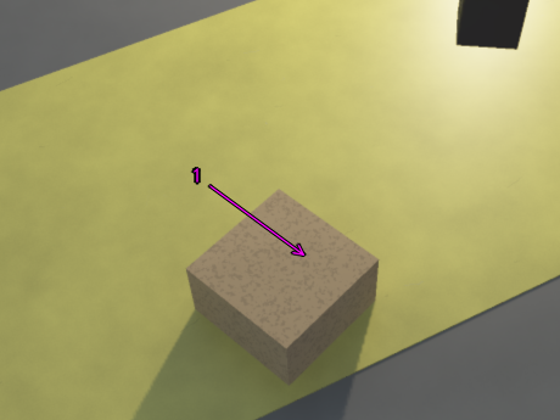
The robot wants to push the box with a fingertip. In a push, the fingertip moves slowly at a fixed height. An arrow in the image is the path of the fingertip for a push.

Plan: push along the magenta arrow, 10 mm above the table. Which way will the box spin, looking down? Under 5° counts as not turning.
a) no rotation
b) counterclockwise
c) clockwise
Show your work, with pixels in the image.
The push goes from [210, 186] to [303, 254].
In the image, it goes mostly right.
The center of mass is at [283, 284]. Projected to the push's height, it's at [284, 295].
The push's line passes above the center of mass.
Pushing right, above the center of mass, turns it clockwise.
Answer: c
